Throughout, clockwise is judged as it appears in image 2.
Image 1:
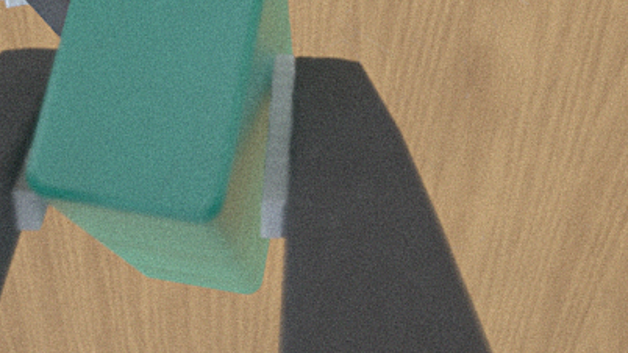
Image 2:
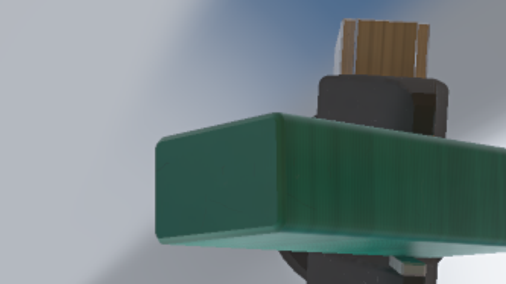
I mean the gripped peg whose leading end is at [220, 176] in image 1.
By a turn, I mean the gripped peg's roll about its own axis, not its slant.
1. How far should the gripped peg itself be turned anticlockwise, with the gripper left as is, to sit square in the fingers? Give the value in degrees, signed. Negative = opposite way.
-8
